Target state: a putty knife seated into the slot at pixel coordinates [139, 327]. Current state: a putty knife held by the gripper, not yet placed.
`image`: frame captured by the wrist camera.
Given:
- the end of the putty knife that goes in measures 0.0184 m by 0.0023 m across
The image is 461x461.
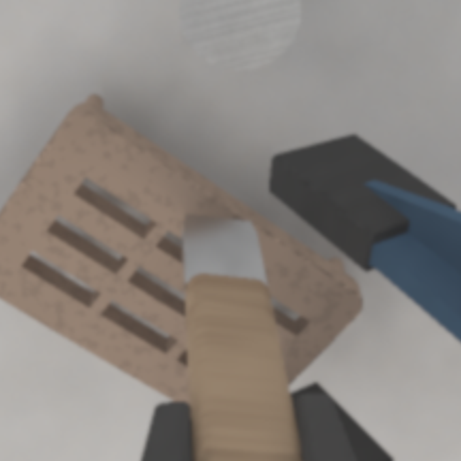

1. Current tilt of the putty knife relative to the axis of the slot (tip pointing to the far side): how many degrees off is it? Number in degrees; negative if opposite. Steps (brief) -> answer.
Tip at (217, 219)
50 mm back along its center line: (230, 321)
If it were straight, that would be at (216, 331)
The difference has a component of 11.0 px to the near side
At about 4.01 px/mm, that's 11.0 / 4.01 = 2.7 mm
Its back end leans asin(2.7 / 50) = 3° that way, so its tip points to the far side
Final answer: 3
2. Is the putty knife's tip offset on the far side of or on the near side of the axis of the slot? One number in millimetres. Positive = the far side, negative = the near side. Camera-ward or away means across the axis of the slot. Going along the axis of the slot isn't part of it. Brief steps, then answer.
Tip at (217, 219), slot at (139, 327)
Gap along the axis ≈ 1.0 mm
Pushed straight in, it lands at (217, 217)
Its miss has a component of 115.9 px to the near side
Scale that way ≈ 3.24 px/mm
Offset = 115.9 / 3.24 = 35.8 mm
Final answer: -35.8
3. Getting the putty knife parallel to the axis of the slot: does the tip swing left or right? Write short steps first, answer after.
Tip at (217, 219)
50 mm back along its center line: (230, 321)
If it were straight, that would be at (216, 331)
The difference has a component of 12.4 px right
At about 4.83 px/mm, that's 12.4 / 4.83 = 2.6 mm
Its back end leans asin(2.6 / 50) = 3° that way, so its tip points left
Final answer: right
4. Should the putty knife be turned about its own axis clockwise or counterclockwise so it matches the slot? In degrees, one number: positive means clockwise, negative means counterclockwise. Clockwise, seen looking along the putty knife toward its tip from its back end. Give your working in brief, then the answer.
Across its tip, its midline runs from (185, 215) to (249, 223)
Matched to the slot, that would run from (191, 202) to (243, 236)
So it's rolled about 28° counterclockwise
Final answer: 28
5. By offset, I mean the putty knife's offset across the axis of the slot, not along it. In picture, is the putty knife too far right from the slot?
Yes
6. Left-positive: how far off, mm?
-18.2 mm
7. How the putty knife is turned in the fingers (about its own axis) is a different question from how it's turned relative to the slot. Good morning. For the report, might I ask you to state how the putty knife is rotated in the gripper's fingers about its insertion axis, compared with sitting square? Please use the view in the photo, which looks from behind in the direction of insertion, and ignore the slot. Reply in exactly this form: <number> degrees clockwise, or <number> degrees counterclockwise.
12 degrees clockwise
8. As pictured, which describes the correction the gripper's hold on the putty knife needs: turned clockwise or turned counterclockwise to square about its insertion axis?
It needs to be turned counterclockwise.
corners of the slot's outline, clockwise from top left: (111, 299), (178, 340), (166, 354), (99, 314)
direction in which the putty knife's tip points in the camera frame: [-0.09, -0.46, 0.88]
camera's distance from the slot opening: 25.4 cm
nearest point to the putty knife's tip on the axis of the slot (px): (139, 329)
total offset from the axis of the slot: 40.1 mm
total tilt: 4°
